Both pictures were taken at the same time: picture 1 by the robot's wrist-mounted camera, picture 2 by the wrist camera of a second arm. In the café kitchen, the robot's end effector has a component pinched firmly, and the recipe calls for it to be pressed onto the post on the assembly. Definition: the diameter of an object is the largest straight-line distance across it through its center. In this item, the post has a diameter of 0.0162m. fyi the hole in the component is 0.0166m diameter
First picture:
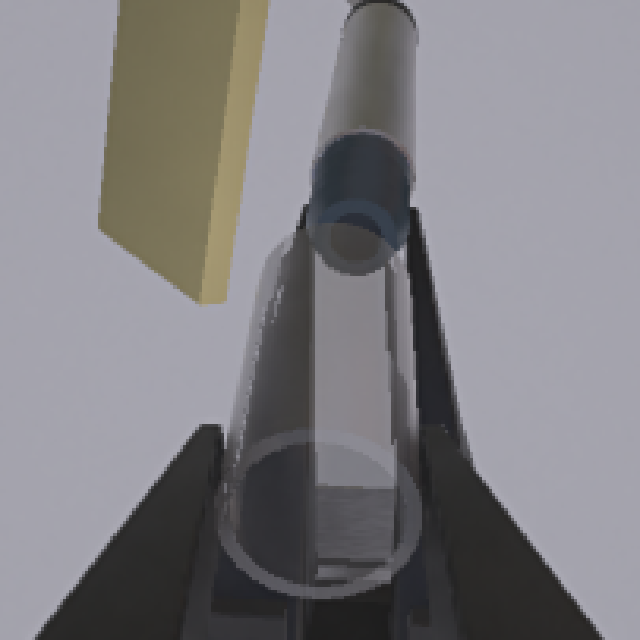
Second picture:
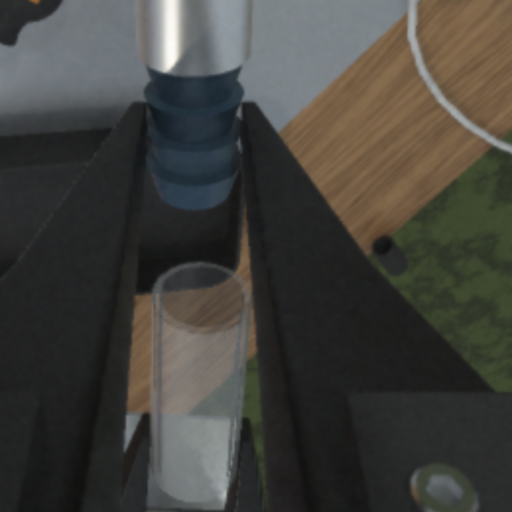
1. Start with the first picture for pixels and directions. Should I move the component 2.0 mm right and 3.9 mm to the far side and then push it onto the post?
Yes. It's already straight, so go ahead.
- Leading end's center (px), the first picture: [334, 292]
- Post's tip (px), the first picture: [355, 238]
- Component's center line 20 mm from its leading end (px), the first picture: [328, 365]
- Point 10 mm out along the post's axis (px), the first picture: [352, 264]
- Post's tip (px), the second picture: [193, 187]
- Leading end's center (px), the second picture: [201, 295]
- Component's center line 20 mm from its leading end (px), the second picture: [198, 367]
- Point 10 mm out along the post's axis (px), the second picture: [193, 233]
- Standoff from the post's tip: 28.8 mm
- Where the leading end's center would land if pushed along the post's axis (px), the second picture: [202, 174]
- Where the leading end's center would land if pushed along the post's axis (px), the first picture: [345, 212]
